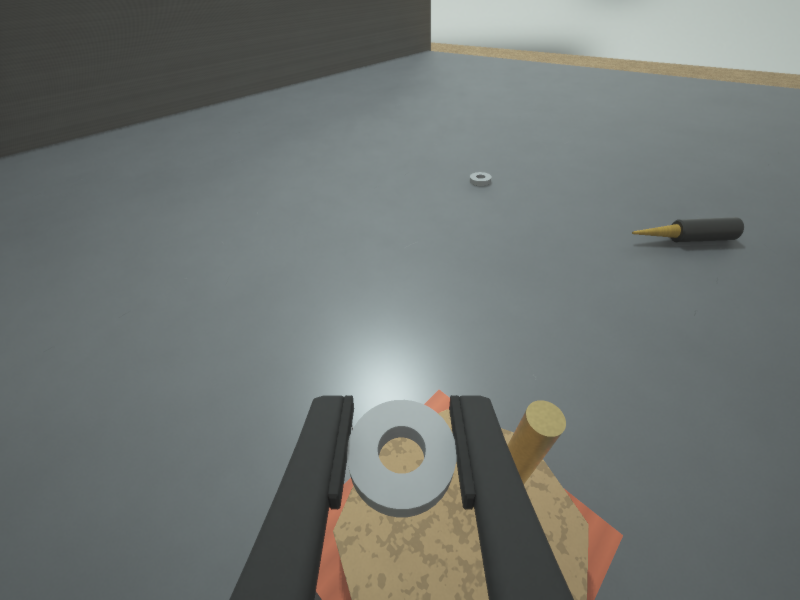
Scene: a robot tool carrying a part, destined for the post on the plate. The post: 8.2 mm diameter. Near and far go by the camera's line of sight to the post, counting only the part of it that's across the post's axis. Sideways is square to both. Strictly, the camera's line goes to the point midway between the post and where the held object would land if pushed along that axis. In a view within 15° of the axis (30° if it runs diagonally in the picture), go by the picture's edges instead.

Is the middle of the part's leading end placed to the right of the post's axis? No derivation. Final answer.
No
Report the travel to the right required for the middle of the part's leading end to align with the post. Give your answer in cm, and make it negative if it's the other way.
+2.3
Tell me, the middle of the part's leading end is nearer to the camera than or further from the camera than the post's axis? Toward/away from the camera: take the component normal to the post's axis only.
Nearer
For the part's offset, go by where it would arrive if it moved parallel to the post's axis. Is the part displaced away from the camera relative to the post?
No
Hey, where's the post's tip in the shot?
(545, 417)
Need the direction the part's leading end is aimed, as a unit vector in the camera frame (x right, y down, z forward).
[-0.01, 0.71, 0.70]
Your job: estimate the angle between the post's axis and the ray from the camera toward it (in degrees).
34
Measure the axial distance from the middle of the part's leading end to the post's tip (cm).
0.1
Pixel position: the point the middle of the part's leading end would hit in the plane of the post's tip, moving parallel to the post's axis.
(401, 462)
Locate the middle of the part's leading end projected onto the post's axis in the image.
(547, 415)
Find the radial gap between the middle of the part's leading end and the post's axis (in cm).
3.2
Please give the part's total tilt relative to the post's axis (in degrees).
1
